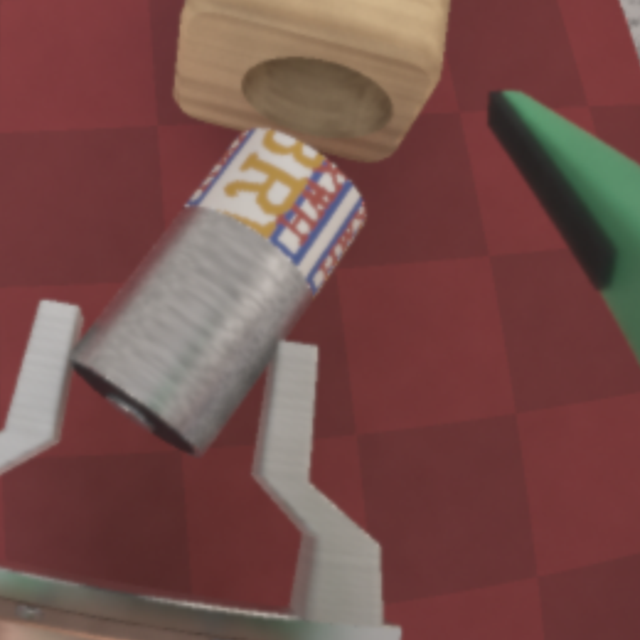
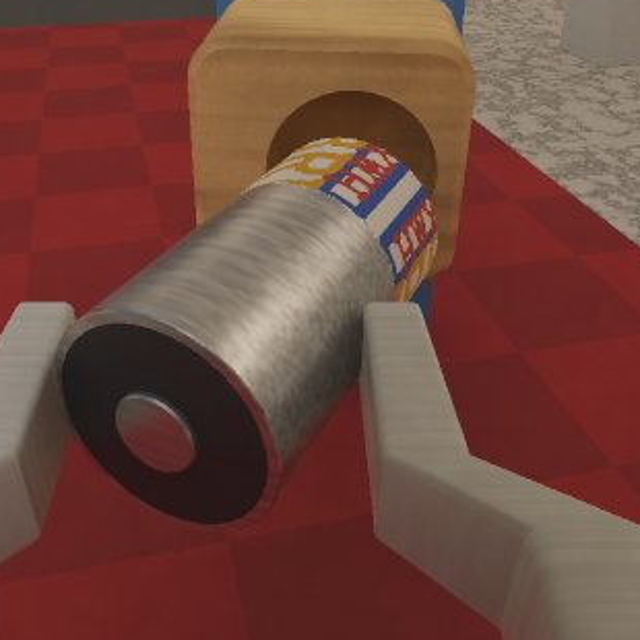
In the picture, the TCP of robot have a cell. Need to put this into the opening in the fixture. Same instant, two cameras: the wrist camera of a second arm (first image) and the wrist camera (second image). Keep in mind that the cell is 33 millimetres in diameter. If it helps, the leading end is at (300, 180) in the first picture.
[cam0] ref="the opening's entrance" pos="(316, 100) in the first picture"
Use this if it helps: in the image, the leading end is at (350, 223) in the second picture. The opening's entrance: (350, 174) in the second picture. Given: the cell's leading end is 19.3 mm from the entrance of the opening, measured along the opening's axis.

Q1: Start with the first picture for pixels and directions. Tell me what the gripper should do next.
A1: Tilt the cell's rear end 21 degrees to the right, pivoting on its leading end. Move the cell 1 mm toward the viewer. Then push it straight in.
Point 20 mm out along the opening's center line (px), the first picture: (299, 179)
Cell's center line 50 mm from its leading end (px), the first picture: (165, 366)
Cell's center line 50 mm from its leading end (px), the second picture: (206, 378)
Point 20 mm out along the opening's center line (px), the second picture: (347, 218)
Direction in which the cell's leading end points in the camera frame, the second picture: [0.44, -0.45, 0.77]
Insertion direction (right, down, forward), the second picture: [0.09, -0.51, 0.86]
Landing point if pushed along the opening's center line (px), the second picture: (352, 180)
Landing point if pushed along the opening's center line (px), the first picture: (317, 103)
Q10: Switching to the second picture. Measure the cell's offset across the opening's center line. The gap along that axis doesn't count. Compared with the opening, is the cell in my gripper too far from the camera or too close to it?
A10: It's too far from the camera.
